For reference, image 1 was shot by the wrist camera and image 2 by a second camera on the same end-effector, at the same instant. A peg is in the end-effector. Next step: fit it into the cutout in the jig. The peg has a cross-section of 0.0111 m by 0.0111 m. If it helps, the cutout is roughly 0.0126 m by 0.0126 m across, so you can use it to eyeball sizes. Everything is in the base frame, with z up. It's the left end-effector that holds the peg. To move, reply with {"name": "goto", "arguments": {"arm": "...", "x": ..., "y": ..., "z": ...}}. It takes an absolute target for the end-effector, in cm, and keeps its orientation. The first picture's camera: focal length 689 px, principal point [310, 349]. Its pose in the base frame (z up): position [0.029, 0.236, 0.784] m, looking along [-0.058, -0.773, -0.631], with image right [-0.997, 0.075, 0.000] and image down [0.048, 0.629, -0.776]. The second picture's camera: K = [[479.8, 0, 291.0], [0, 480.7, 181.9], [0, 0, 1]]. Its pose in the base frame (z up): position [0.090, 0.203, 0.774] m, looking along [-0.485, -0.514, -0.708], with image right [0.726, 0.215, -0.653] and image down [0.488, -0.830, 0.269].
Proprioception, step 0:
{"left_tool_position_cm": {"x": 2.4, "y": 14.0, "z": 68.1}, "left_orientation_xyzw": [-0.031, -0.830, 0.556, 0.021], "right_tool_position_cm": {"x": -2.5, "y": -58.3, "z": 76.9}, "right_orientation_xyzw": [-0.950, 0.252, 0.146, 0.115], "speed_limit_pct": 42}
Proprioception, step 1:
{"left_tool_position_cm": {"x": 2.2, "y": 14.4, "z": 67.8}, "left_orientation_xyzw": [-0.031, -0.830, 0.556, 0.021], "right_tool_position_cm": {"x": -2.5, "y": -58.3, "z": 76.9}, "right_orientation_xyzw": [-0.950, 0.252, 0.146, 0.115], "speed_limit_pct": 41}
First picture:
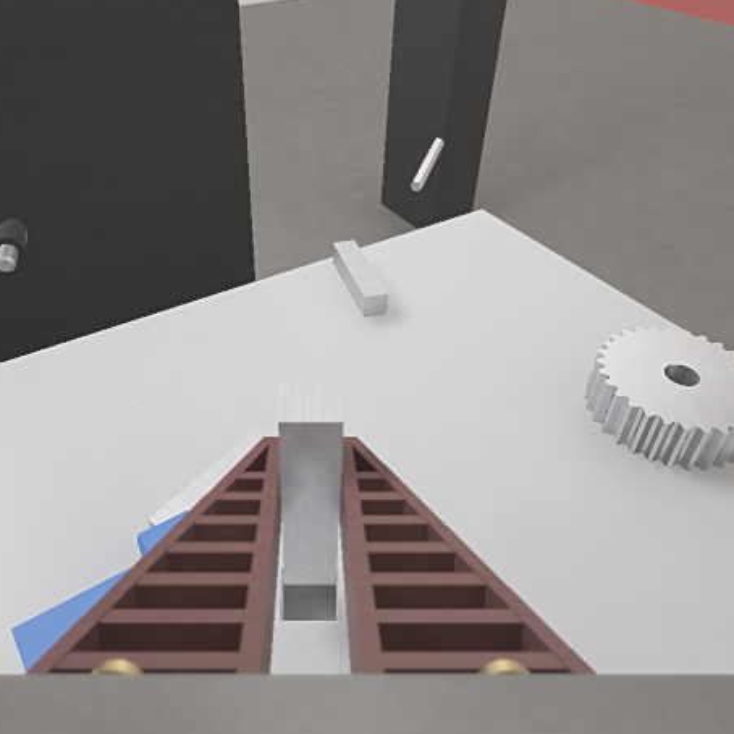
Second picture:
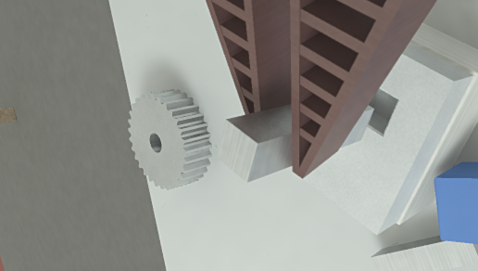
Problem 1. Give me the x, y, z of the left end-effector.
{"x": 2.2, "y": 14.4, "z": 67.8}

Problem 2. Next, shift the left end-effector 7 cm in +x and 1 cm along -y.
{"name": "goto", "arguments": {"arm": "left", "x": 9.2, "y": 13.4, "z": 67.8}}

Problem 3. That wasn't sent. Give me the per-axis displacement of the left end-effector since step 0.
{"x": -0.2, "y": 0.4, "z": -0.3}

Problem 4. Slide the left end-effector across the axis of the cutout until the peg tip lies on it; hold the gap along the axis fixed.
{"name": "goto", "arguments": {"arm": "left", "x": 2.2, "y": 14.5, "z": 67.8}}

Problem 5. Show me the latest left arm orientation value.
[-0.031, -0.830, 0.556, 0.021]
